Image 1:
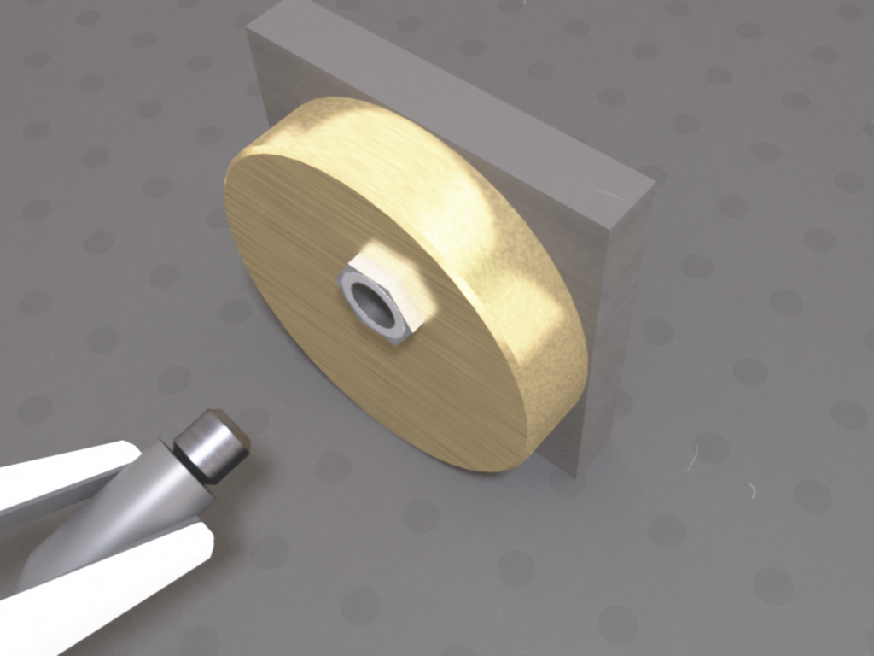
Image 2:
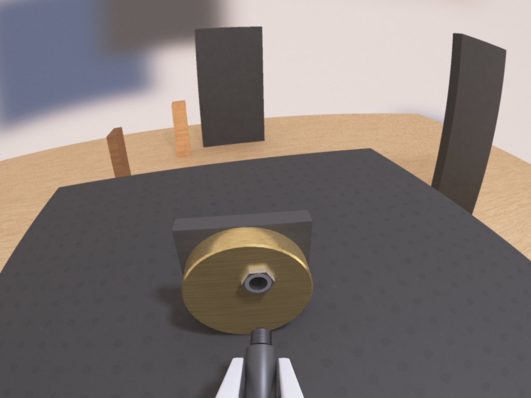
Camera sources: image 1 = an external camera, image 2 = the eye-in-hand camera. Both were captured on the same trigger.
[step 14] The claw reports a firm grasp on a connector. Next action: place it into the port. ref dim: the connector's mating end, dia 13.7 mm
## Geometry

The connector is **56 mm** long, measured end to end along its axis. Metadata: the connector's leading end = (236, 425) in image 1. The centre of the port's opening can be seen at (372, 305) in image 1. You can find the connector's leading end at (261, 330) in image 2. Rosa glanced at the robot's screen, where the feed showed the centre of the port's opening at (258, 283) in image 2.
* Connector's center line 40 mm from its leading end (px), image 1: (94, 554)
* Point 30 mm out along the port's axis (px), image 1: (283, 388)
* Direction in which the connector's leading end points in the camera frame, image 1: [0.71, -0.67, 0.23]
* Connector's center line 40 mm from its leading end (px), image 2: (260, 388)
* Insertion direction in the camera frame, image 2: [-0.11, -0.47, 0.87]
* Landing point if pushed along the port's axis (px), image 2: (255, 284)
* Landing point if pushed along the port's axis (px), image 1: (367, 304)
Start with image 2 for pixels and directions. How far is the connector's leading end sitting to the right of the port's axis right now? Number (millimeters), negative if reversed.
-2.1
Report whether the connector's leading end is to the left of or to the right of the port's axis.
Left
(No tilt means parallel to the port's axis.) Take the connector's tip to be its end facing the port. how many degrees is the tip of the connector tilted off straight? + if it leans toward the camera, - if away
+9°
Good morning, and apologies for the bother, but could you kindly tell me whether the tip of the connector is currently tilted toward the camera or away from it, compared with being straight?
Toward
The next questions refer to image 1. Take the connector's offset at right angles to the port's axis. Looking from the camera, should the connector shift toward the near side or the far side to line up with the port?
Near side
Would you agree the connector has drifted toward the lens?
No
